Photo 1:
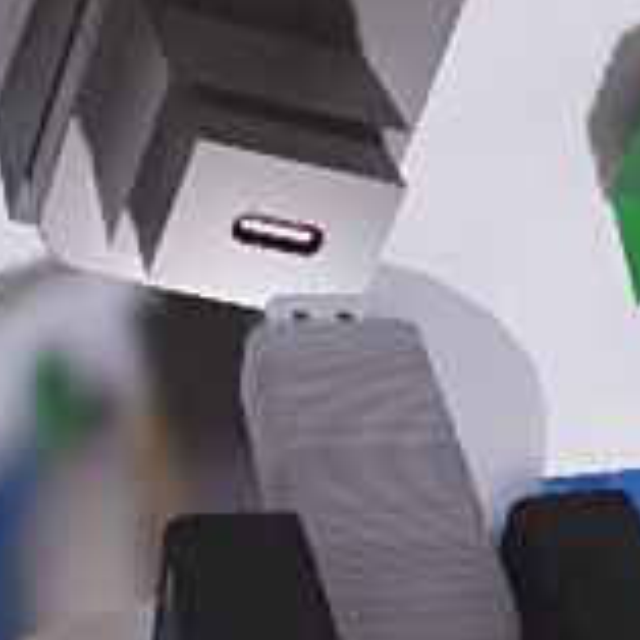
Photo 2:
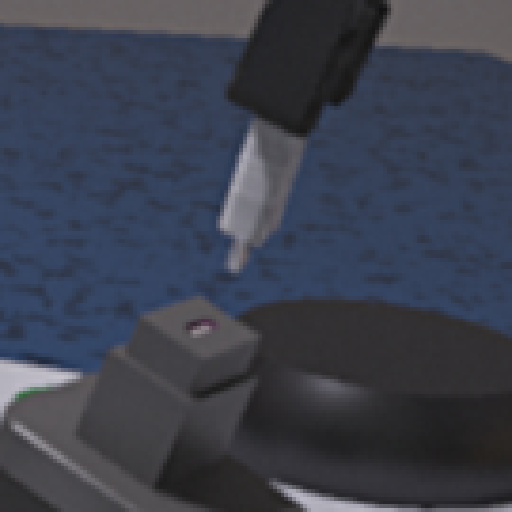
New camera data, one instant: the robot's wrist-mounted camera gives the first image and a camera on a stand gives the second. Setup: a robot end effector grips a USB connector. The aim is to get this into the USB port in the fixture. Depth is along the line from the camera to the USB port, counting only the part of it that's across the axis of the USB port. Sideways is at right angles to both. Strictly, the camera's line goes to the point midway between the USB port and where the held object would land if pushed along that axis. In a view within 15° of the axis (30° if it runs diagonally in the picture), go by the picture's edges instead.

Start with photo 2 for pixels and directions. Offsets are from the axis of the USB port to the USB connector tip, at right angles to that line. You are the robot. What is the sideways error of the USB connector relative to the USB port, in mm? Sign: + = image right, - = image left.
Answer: +1.4 mm
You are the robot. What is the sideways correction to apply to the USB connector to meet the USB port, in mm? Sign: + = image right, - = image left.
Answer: -1.4 mm
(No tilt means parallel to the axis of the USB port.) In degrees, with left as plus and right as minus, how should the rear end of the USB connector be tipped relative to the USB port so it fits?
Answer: -5.1°
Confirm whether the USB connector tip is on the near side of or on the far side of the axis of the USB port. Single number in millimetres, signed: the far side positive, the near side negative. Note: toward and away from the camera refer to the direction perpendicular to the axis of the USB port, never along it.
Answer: -0.3
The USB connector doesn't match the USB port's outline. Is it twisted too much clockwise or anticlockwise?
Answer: anticlockwise
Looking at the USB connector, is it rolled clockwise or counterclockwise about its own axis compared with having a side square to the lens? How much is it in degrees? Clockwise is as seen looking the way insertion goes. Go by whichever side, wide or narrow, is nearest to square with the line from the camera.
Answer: Can't tell exactly from this view: somewhere between 32.0° clockwise and 6.0° counterclockwise. A closer look or another angle would help.
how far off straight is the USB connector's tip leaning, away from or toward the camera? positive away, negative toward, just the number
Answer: -1.9°
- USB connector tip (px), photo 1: (313, 303)
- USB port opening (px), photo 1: (278, 234)
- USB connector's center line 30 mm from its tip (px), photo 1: (387, 566)
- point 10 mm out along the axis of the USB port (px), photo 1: (300, 292)
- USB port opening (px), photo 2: (201, 326)
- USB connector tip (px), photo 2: (236, 264)
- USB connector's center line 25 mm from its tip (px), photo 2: (278, 135)
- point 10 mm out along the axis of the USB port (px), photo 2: (221, 279)
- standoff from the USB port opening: 14.0 mm
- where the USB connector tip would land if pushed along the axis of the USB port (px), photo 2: (207, 330)
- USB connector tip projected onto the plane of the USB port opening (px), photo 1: (280, 221)
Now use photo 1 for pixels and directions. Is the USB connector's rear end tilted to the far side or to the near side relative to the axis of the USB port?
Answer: far side
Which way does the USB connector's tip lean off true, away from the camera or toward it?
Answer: Toward
